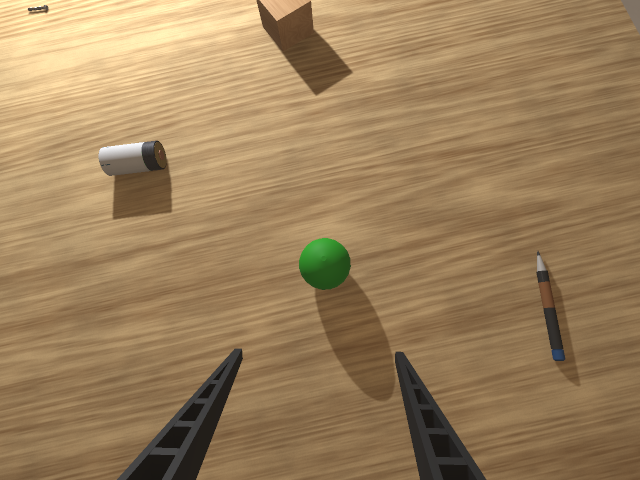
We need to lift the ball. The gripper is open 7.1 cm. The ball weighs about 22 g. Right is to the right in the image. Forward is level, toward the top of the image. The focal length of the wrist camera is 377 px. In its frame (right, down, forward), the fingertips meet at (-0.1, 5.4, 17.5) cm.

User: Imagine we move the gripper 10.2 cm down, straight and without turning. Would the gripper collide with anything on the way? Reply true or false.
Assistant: false

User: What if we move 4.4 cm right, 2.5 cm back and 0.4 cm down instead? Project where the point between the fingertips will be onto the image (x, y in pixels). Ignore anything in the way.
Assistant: (416, 412)

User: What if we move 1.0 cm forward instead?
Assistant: (317, 333)

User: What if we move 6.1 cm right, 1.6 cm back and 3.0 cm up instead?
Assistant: (477, 404)

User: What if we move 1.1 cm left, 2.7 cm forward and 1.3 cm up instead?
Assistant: (291, 293)
